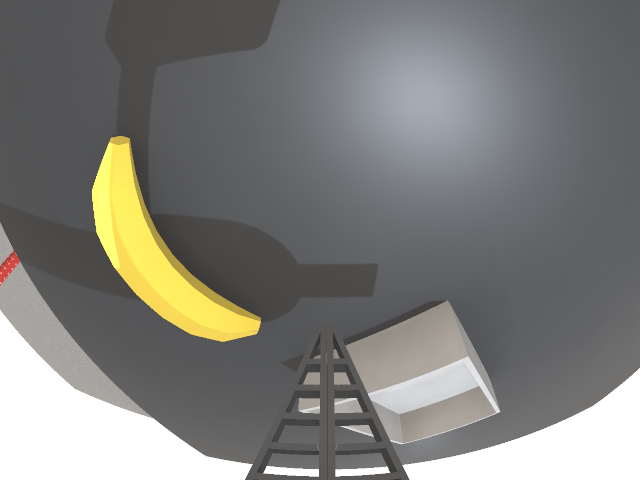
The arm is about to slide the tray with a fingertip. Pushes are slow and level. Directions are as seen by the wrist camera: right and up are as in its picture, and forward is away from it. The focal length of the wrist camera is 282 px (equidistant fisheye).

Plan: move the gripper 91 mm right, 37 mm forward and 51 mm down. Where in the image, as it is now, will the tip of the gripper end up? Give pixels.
[455, 374]

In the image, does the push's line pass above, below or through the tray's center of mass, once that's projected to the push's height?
Above it

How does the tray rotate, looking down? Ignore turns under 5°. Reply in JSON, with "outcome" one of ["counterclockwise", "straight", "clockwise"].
{"outcome": "clockwise"}
